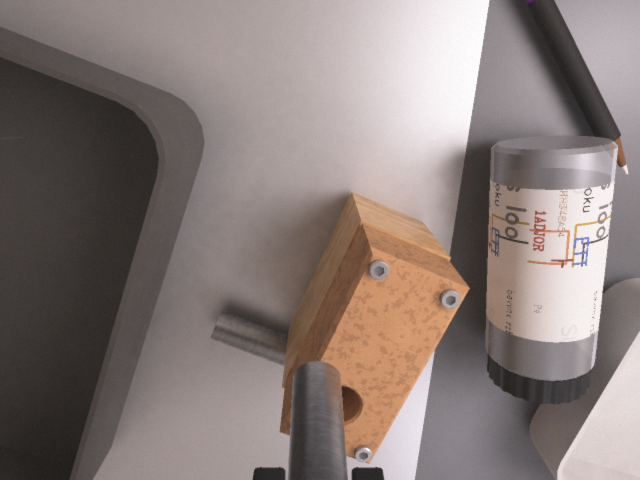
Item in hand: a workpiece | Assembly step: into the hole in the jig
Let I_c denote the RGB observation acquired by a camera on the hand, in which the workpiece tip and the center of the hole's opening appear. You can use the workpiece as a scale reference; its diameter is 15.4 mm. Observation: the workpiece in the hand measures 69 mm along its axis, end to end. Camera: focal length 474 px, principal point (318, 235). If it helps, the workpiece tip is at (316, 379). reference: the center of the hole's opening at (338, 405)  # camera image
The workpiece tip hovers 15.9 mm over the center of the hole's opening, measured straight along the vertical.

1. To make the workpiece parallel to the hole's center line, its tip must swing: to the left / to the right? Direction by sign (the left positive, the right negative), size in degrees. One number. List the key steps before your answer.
Tip at (316, 379)
30 mm back along its center line: (317, 462)
If it were straight, that would be at (316, 446)
The difference has a component of 0.3 px to the right
At about 3.8 px/mm, that's 0.3 / 3.8 = 0.1 mm
Its rear end leans asin(0.1 / 30) = 0° that way
Final answer: 0
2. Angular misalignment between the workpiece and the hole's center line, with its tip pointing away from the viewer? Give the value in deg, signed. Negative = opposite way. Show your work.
If it were straight, the workpiece would be seen about 34° from end-on
It's seen about 45° from end-on
Its rear end leans 45 - 34 = 11° away from the viewer, so its tip points toward the viewer
Final answer: -11
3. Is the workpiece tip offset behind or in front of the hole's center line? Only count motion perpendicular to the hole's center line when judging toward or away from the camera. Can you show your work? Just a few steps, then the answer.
Tip at (316, 379), hole at (338, 405)
Gap along the axis ≈ 15.9 mm
Pushed straight in, it lands at (317, 353)
Its miss has a component of 53.4 px toward the viewer
Scale that way ≈ 2.4 px/mm
Offset = 53.4 / 2.4 = 22.2 mm
Final answer: in front
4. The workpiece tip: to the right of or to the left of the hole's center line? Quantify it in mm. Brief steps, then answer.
Tip at (316, 379), hole at (338, 405)
Gap along the axis ≈ 15.9 mm
Pushed straight in, it lands at (317, 353)
Its miss has a component of 19.7 px to the left
Scale that way ≈ 2.78 px/mm
Offset = 19.7 / 2.78 = 7.1 mm
Final answer: 7.1 mm left
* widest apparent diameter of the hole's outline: 44 px
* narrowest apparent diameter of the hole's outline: 37 px
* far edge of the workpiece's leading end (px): (317, 396)
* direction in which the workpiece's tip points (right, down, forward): [-0.01, -0.47, 0.88]
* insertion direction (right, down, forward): [0.00, -0.30, 0.96]
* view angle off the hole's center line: 37°
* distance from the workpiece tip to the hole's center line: 23.3 mm
